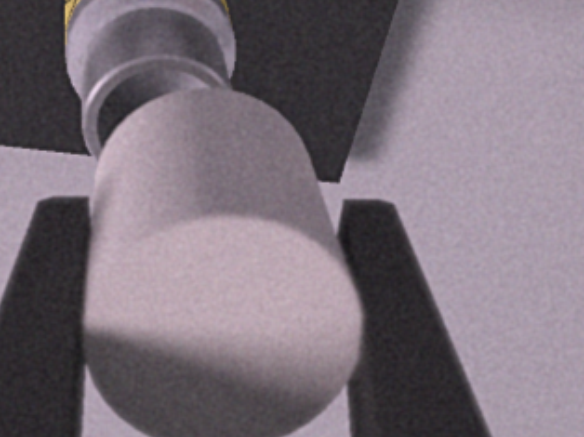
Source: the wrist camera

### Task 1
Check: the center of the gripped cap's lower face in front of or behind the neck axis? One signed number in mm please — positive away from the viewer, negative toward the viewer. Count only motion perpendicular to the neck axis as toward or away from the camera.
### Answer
-0.4
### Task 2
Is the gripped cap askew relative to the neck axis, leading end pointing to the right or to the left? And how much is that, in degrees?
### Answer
Right, 1.4 degrees
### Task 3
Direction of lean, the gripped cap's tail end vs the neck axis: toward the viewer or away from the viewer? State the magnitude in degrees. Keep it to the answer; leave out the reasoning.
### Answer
Toward, 9.3 degrees
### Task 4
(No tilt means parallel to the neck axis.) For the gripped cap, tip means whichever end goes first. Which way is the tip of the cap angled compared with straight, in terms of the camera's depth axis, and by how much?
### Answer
Away from the camera, 9.3°
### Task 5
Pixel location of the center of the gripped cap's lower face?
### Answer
[204, 188]
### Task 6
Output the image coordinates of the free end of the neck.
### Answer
[160, 125]
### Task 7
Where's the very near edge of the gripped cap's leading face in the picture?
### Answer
[189, 87]
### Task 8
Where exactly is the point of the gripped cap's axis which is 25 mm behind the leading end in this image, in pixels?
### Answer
[222, 328]
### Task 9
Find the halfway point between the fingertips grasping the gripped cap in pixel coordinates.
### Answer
[215, 216]
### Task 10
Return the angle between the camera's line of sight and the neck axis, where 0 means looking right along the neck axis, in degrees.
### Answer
32.0 degrees
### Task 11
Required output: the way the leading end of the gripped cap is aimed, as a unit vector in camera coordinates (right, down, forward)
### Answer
[-0.08, -0.43, 0.90]
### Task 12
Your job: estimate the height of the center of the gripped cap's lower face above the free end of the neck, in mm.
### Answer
13.6 mm
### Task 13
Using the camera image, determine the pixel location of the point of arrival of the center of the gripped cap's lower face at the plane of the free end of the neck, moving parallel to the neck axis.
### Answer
[191, 117]
